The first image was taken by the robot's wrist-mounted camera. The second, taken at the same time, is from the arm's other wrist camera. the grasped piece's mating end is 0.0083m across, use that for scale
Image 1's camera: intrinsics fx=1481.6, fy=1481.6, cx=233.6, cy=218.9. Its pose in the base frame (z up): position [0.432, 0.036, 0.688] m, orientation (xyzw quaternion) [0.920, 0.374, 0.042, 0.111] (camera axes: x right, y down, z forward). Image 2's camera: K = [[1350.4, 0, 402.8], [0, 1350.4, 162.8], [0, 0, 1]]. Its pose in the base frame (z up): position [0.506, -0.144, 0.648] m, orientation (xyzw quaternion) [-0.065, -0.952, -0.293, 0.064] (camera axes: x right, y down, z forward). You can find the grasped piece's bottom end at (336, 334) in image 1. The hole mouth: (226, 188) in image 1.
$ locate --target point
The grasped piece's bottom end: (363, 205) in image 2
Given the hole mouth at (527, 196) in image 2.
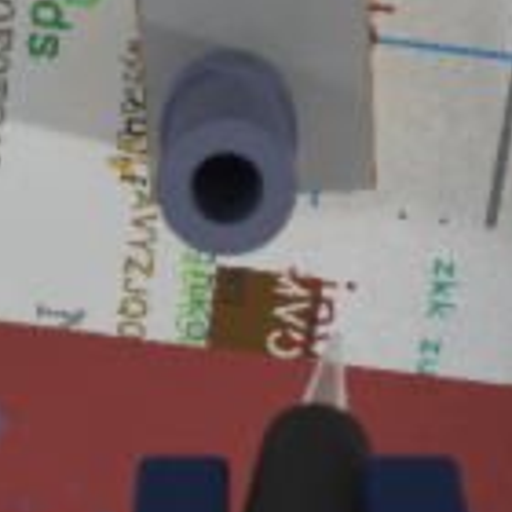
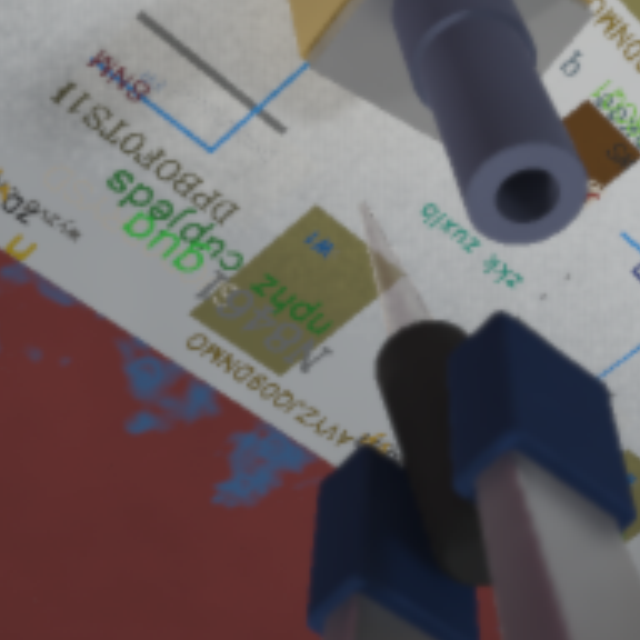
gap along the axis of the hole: 1.1 mm
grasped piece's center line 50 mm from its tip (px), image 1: (314, 464)
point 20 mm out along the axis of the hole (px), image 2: (556, 265)

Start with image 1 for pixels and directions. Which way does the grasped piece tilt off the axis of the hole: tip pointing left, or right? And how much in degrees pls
right, 7°

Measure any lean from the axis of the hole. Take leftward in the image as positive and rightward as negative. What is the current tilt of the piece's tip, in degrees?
-7°

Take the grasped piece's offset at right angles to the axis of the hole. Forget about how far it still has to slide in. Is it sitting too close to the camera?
No

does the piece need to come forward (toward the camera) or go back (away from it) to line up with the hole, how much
forward, 25.5 mm
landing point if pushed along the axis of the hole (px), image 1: (336, 332)

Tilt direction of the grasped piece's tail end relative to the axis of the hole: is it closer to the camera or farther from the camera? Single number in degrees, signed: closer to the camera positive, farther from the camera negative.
-1
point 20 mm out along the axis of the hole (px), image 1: (225, 218)
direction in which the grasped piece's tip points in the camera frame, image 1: [0.12, -0.26, 0.96]

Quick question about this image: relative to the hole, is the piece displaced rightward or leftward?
It's displaced rightward.

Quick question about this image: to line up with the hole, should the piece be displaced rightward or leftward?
It should be displaced leftward.
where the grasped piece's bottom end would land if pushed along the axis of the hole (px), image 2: (362, 202)
